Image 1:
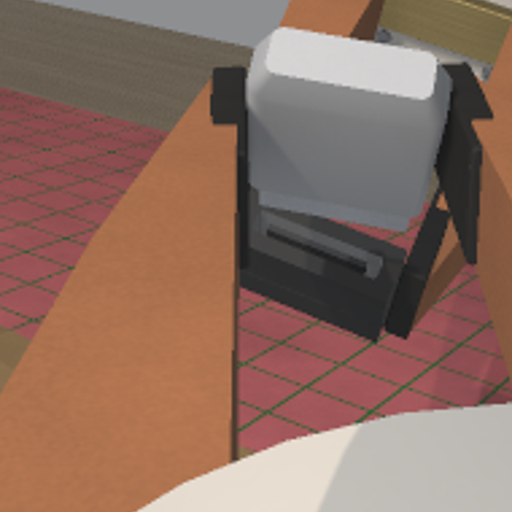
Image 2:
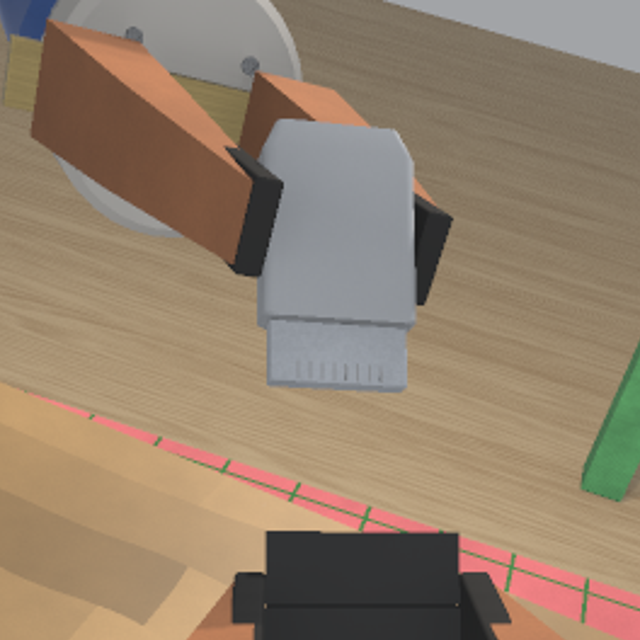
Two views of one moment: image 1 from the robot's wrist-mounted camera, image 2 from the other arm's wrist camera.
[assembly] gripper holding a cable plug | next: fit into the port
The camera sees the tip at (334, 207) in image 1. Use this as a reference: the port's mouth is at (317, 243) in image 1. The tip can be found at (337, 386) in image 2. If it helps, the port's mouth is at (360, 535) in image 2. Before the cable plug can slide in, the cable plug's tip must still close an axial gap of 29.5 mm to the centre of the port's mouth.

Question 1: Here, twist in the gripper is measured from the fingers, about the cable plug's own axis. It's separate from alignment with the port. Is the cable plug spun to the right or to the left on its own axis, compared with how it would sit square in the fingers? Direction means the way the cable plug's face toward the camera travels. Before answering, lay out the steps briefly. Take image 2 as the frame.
Across its tip, its midline runs from (268, 382) to (404, 390)
Square in the fingers, that would run from (272, 378) to (398, 394)
So it's rolled about 13° to the left
=> left

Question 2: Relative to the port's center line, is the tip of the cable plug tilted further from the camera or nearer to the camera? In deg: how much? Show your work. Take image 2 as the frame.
Tip at (337, 386)
50 mm back along its center line: (334, 142)
If it were straight, that would be at (337, 137)
The difference has a component of 4.9 px further from the camera
At about 2.37 px/mm, that's 4.9 / 2.37 = 2.1 mm
Its back end leans asin(2.1 / 50) = 2° that way, so its tip points nearer to the camera
=> 2° nearer

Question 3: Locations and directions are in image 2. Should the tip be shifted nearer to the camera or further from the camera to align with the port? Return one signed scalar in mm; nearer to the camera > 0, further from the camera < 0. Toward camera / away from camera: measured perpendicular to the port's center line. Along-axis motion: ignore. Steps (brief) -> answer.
Image 2: tip at (337, 386), port at (360, 535)
Image 1: tip at (334, 207), port at (317, 243)
Let g be the gap along the axis, d the offset away from image 2's camera, and s the offset to the right in image 2
s ≈ -4.4 mm
In image 2 it looks 28.7 mm out along the axis: 0.99 g - 0.12 d = 28.7
In image 1 it looks 6.9 mm out along the axis: 0.42 g - 0.85 d + 0.3 s = 6.9
Solving: g = 29.6 mm, d = 5.0 mm
=> 5.0

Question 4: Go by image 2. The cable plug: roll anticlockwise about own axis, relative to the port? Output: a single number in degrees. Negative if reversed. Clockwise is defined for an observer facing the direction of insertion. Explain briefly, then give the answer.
Across its tip, its midline runs from (268, 382) to (404, 390)
Matched to the port, that would run from (266, 387) to (407, 386)
So it's rolled about 12° anticlockwise
=> 12
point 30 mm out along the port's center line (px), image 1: (324, 175)
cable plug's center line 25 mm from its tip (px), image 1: (341, 145)
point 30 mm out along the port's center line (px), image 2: (360, 377)
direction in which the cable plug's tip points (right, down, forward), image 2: [0.00, 0.99, -0.13]
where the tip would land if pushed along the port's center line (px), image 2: (337, 538)
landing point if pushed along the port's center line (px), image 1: (326, 273)

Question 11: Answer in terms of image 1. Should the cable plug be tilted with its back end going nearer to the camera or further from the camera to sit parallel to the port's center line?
further
